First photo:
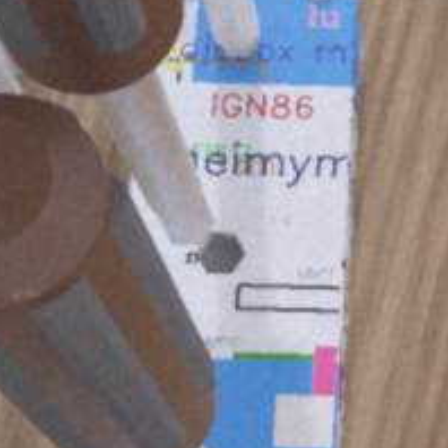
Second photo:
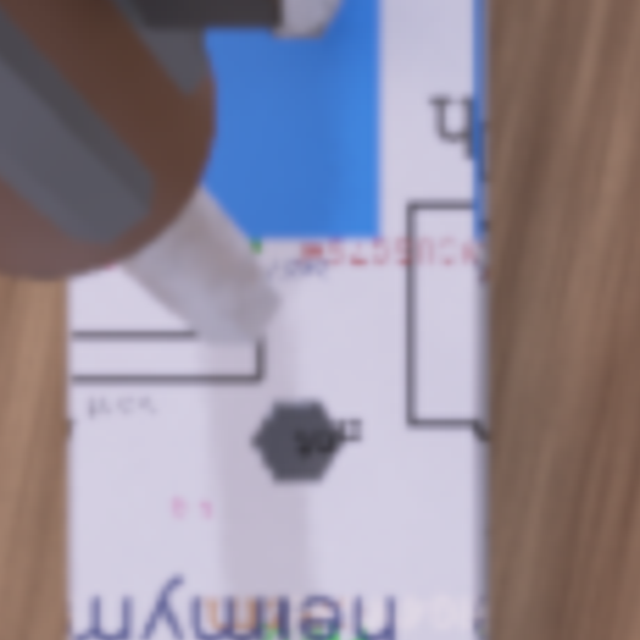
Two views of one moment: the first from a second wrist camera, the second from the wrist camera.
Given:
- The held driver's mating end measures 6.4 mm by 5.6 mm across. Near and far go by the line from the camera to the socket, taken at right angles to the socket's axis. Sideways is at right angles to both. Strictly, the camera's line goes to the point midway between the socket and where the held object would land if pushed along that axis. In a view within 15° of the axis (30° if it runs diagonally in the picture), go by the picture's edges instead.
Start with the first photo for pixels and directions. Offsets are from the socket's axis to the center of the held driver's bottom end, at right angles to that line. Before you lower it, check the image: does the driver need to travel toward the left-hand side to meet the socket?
No
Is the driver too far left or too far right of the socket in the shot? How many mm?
Left, 2.4 mm
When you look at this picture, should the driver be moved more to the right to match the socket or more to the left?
right
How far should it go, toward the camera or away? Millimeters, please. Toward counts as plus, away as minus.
-5.6 mm
